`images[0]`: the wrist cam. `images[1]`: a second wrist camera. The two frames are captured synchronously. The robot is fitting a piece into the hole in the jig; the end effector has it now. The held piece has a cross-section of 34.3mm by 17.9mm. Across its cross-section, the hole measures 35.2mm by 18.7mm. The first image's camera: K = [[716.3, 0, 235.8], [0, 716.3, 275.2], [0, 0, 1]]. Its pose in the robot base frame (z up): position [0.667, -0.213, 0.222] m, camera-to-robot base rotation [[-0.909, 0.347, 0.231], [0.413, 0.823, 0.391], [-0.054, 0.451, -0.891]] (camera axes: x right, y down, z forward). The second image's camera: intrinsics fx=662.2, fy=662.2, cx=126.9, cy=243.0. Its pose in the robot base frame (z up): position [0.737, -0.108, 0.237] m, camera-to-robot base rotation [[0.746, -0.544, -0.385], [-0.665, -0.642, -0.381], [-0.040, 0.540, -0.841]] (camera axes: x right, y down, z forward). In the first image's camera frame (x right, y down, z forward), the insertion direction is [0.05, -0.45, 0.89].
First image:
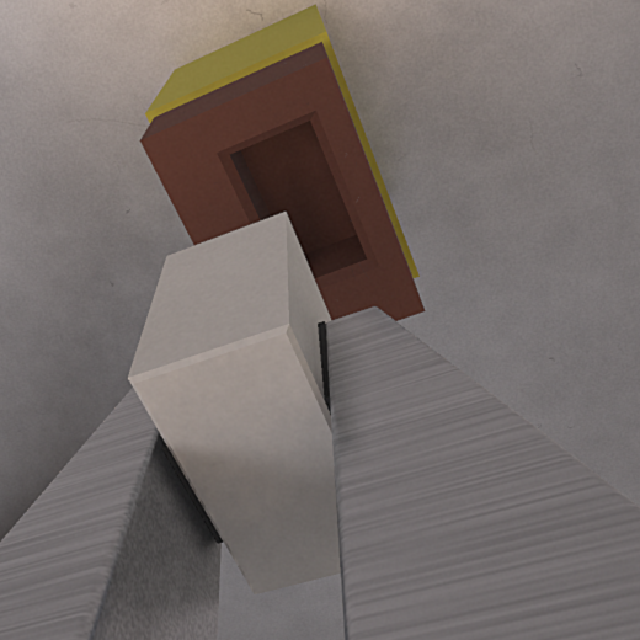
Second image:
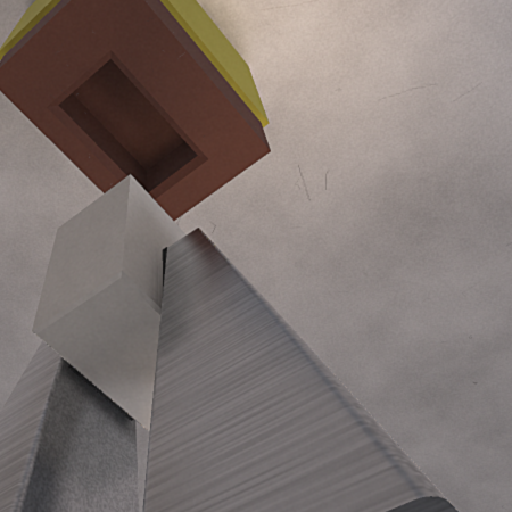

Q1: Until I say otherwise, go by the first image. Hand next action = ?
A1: Move the piece 5.7 mm to the right and 4.0 mm further from the camera. Then push it straight in.
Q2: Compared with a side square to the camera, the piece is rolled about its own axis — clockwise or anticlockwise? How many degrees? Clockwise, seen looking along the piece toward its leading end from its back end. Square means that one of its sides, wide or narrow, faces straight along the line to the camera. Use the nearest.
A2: anticlockwise, 22°
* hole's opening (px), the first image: (300, 211)
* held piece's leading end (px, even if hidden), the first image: (271, 331)
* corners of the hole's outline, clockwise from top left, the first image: (228, 157), (310, 122), (368, 262), (291, 291)
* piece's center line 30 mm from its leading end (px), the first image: (269, 472)
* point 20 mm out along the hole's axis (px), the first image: (303, 249)
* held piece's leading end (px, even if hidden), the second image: (152, 260)
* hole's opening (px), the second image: (129, 133)
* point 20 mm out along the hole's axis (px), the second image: (125, 167)
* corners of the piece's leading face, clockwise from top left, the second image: (62, 227), (130, 176), (238, 293), (171, 333)
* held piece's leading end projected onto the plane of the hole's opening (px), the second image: (154, 140)
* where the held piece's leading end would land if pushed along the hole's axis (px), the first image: (274, 195)
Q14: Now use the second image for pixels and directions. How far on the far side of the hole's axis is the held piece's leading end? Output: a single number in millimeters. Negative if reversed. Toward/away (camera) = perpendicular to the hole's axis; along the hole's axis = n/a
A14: 1.5
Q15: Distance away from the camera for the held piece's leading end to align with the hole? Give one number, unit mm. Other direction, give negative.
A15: -1.5
